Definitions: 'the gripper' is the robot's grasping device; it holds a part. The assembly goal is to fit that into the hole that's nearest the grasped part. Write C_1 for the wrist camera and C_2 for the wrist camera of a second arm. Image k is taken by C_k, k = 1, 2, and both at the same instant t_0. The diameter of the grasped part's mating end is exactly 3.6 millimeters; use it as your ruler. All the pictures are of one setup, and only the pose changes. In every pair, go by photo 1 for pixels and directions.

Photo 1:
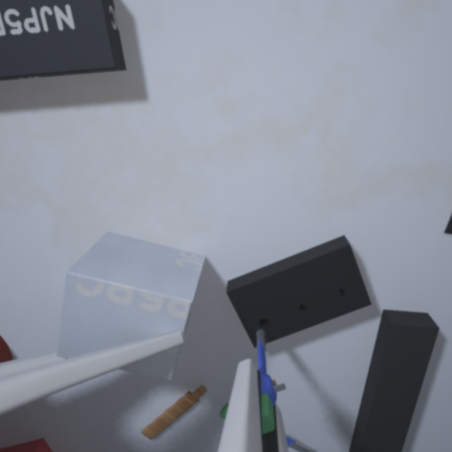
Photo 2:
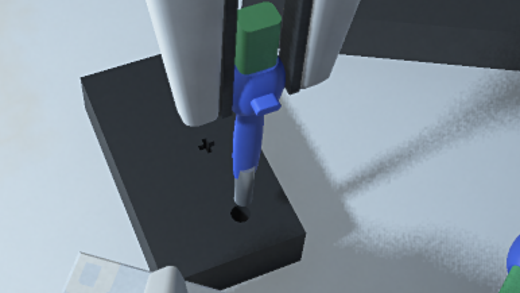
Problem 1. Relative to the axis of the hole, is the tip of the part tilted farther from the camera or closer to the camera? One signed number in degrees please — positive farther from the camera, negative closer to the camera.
0

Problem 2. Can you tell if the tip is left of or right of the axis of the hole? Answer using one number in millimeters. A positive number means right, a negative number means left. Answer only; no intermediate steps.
-1.5

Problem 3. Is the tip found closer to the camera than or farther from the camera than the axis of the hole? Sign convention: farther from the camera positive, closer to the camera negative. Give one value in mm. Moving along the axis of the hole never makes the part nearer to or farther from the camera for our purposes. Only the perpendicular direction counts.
0.1

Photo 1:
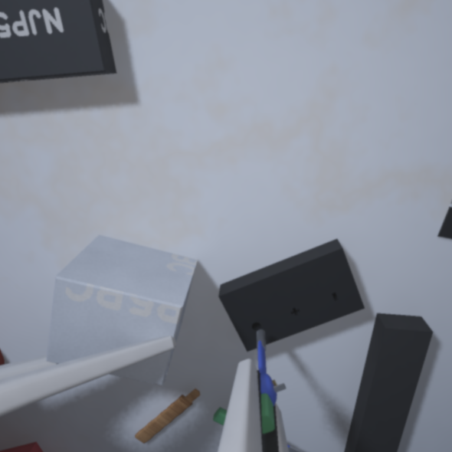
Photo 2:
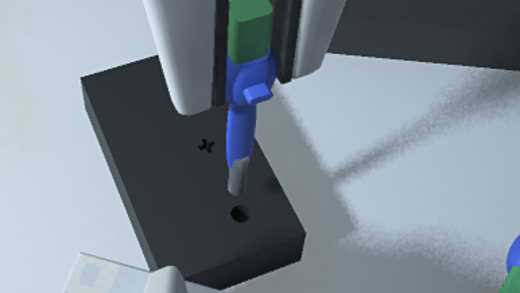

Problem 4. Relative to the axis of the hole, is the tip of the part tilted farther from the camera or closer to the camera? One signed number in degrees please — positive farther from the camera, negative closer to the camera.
0

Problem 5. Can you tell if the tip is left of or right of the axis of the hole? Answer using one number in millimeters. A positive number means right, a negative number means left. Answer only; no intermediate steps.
1.8

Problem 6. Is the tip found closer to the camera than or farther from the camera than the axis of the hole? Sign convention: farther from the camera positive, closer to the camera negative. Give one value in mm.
-0.9

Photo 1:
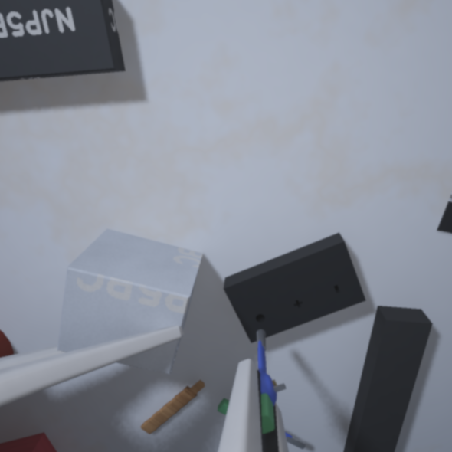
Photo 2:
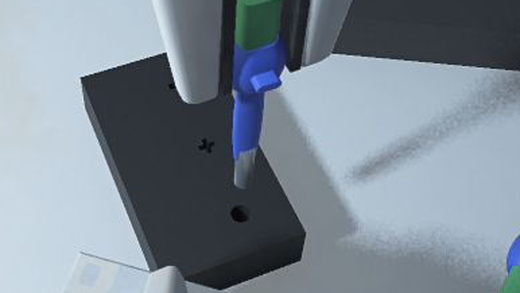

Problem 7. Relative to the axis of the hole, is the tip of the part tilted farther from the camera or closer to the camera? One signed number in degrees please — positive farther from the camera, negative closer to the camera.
0

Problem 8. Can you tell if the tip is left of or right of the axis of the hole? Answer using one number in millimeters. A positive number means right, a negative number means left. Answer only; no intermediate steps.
0.0

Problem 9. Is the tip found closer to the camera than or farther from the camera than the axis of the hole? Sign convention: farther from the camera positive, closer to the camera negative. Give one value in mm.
0.0

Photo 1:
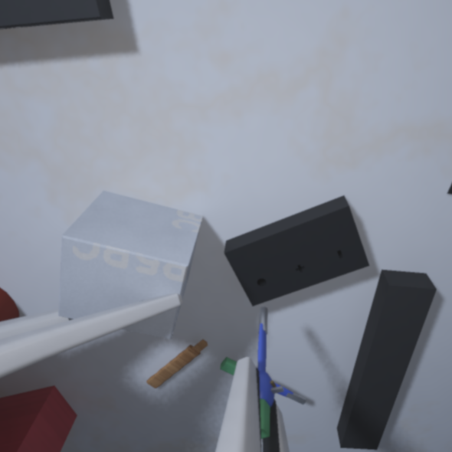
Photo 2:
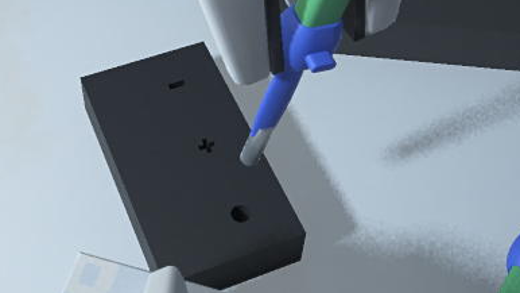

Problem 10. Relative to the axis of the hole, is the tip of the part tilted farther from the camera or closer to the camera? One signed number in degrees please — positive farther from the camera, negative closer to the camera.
-11

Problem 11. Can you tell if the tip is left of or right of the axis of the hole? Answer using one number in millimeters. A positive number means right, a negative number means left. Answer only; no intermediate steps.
0.7

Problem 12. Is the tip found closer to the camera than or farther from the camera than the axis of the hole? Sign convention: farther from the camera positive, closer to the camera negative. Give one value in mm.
0.9

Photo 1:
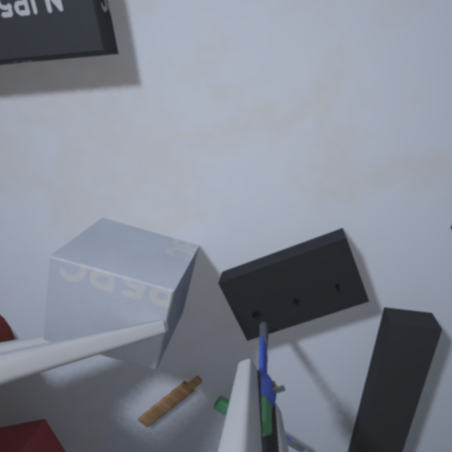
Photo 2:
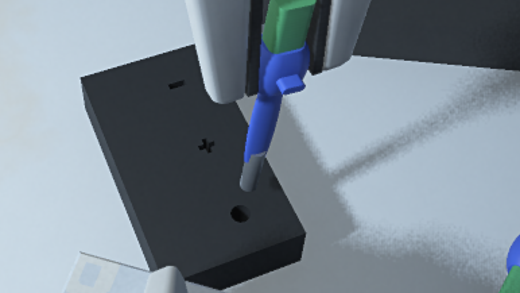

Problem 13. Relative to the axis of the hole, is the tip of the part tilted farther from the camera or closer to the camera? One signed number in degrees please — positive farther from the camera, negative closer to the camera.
-5

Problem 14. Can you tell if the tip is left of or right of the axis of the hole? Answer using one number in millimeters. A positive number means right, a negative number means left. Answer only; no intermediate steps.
3.6

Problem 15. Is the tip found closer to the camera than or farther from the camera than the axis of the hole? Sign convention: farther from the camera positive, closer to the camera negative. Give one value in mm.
1.0
